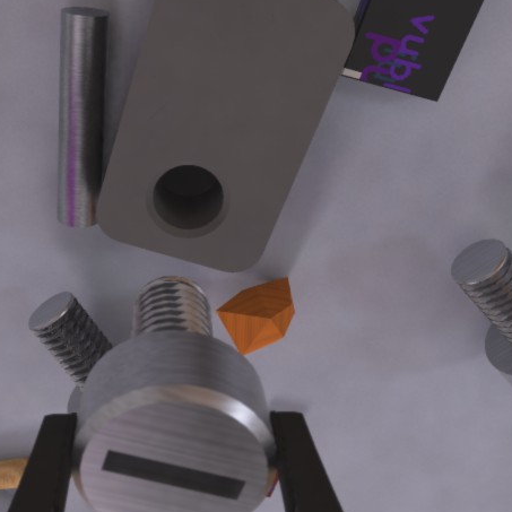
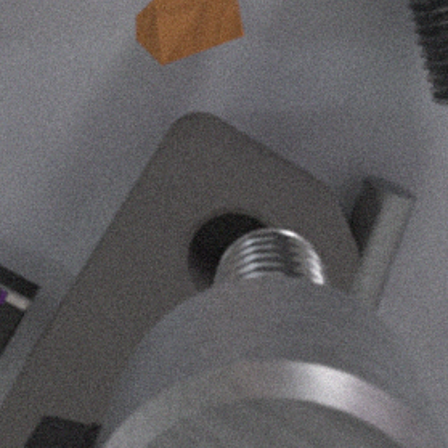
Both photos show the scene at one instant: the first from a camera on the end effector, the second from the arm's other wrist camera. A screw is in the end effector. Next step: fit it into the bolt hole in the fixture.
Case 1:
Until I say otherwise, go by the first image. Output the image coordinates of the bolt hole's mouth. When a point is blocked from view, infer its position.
[188, 200]
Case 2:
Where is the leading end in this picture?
[171, 307]
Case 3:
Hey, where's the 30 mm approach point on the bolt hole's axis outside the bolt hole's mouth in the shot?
[186, 248]
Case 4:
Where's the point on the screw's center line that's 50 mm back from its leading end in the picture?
[173, 446]
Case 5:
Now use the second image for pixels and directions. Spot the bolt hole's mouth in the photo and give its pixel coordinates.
[233, 263]
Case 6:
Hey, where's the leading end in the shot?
[271, 282]
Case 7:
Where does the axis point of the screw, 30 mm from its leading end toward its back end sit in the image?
[272, 393]
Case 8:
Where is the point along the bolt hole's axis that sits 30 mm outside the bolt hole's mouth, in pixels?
[231, 332]
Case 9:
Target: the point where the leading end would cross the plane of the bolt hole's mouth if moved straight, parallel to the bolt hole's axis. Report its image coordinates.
[263, 209]
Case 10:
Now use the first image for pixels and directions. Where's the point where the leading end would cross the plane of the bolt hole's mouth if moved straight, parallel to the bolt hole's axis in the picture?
[175, 240]
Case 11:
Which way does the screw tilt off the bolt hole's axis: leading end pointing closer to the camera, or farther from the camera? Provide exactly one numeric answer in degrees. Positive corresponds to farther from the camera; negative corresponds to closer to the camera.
2
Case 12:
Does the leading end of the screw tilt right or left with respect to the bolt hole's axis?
left
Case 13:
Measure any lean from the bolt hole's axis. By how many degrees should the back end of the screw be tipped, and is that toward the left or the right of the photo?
2°, toward the left.
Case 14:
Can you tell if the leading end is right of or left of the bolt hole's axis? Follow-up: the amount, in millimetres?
left, 3.2 mm
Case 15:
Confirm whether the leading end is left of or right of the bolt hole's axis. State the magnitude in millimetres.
left, 3.2 mm
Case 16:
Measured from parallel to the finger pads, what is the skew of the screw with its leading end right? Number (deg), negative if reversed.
0
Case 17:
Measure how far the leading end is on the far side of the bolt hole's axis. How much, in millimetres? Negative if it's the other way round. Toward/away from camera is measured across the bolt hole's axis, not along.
13.5
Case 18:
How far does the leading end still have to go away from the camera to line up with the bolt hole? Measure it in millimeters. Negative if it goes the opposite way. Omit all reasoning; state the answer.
-13.5
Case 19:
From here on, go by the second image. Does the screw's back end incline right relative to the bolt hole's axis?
no
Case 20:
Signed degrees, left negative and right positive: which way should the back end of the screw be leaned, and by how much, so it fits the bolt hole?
+3°
